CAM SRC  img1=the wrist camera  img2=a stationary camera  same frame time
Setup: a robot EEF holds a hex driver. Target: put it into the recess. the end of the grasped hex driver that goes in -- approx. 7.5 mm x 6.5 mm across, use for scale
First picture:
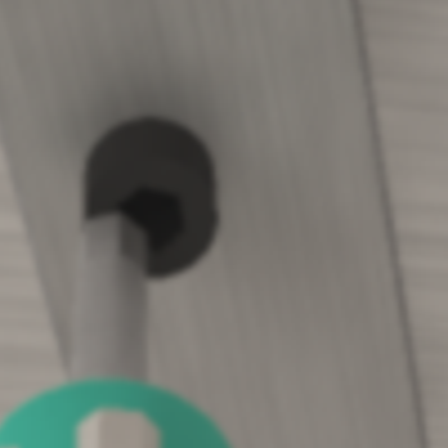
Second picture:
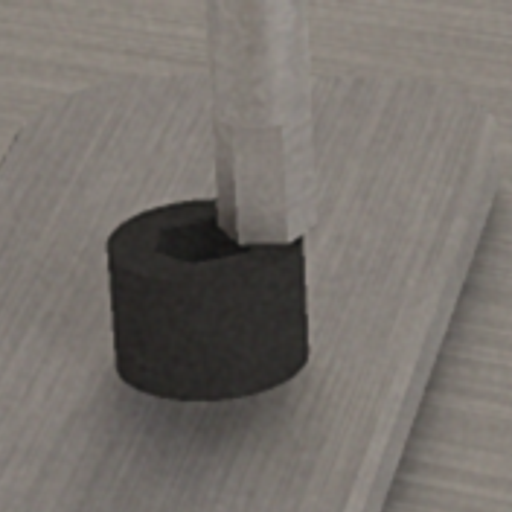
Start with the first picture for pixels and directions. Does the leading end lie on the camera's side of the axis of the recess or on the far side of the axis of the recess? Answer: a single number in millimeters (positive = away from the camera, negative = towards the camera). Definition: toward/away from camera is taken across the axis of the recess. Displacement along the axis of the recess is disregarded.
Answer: +2
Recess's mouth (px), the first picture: (150, 220)
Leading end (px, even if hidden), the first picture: (112, 240)
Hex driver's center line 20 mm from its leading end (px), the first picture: (110, 335)
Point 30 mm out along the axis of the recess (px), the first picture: (153, 366)
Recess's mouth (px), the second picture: (204, 239)
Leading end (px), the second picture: (268, 230)
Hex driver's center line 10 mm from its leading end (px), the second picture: (261, 107)
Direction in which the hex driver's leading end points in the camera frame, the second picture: [0.10, 0.85, 0.52]
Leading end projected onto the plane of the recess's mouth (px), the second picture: (268, 232)
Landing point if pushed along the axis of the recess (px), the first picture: (112, 239)
